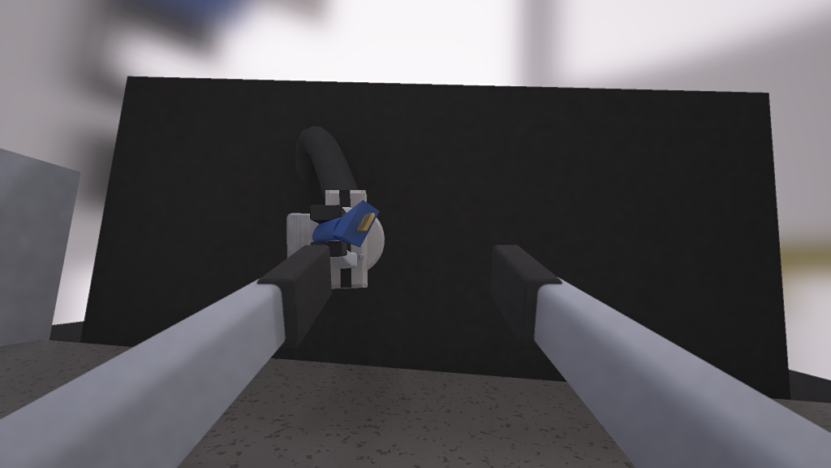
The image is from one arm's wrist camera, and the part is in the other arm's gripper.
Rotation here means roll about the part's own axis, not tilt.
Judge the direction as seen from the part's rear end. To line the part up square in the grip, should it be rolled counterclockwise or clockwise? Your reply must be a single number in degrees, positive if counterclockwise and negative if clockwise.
-31

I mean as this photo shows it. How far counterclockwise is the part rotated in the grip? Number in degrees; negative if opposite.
-31

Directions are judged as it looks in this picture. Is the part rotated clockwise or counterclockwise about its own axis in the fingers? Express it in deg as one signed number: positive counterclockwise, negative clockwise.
-31

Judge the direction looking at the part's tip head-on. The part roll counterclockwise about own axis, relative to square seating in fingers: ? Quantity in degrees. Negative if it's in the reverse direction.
-31
